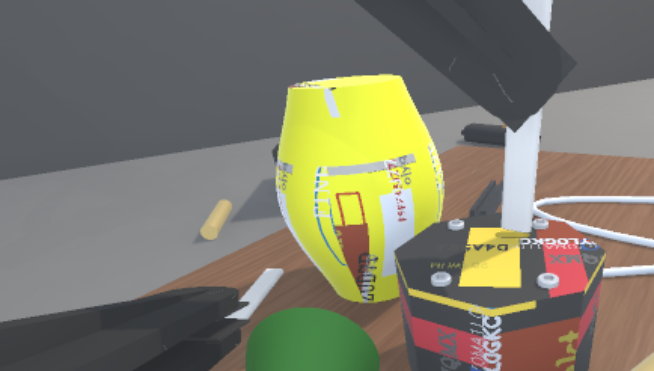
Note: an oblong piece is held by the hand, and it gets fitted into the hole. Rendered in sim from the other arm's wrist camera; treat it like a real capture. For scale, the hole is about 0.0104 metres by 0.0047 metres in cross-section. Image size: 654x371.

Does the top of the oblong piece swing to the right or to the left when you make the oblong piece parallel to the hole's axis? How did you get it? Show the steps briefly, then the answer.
Tip at (515, 229)
50 mm back along its center line: (530, 30)
If it were straight, that would be at (521, 31)
The difference has a component of 8.7 px to the right
At about 4.37 px/mm, that's 8.7 / 4.37 = 2.0 mm
Its top leans asin(2.0 / 50) = 2° that way, so its tip points to the left
Answer: left

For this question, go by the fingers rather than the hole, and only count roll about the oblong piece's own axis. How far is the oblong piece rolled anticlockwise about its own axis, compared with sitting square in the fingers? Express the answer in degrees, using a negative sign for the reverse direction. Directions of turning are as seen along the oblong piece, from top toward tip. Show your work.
Across its tip, its midline runs from (501, 226) to (530, 231)
Square in the fingers, that would run from (500, 228) to (531, 229)
So it's rolled about 22° clockwise
Answer: -22

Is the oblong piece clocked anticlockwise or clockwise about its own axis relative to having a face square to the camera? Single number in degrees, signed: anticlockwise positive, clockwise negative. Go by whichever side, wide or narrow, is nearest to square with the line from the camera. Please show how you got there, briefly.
Across its tip, its midline runs from (501, 226) to (530, 231)
Square to the camera, that would run from (500, 228) to (531, 229)
So it's rolled about 19° clockwise
Answer: -19

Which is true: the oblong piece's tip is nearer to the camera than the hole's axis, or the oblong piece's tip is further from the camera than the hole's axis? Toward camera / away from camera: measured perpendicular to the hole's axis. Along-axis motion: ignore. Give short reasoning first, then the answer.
Tip at (515, 229), hole at (512, 234)
Gap along the axis ≈ 2.7 mm
Pushed straight in, it lands at (515, 237)
Its miss has a component of 2.9 px nearer to the camera
Scale that way ≈ 1.38 px/mm
Offset = 2.9 / 1.38 = 2.1 mm
Answer: nearer

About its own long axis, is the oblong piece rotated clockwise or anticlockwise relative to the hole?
clockwise

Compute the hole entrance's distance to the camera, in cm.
13.3 cm
